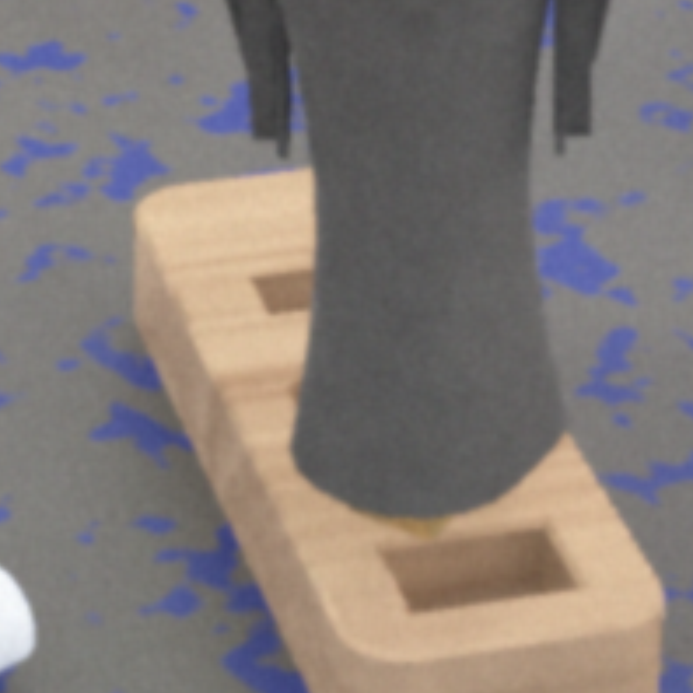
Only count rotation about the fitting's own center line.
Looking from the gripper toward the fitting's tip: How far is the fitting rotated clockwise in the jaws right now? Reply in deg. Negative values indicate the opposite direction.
32

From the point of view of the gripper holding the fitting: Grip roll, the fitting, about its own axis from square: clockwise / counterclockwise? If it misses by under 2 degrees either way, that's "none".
Clockwise

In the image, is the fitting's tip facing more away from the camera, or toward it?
Away
